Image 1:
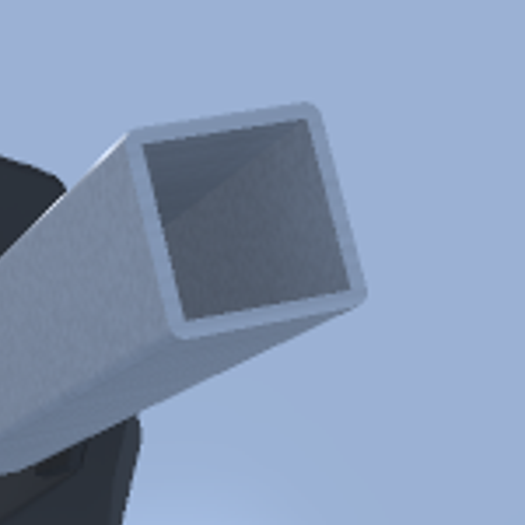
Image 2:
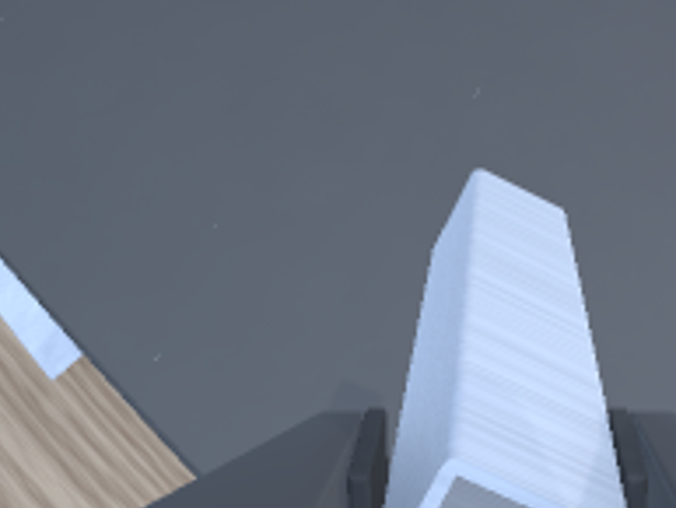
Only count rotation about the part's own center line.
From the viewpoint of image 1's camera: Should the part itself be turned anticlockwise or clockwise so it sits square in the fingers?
Clockwise
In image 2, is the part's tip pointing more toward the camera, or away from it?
Away
